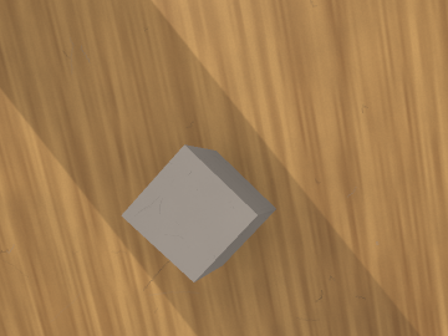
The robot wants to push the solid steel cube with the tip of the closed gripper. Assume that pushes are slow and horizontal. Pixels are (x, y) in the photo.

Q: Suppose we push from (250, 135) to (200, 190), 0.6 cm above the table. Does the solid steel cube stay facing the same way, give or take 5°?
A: No
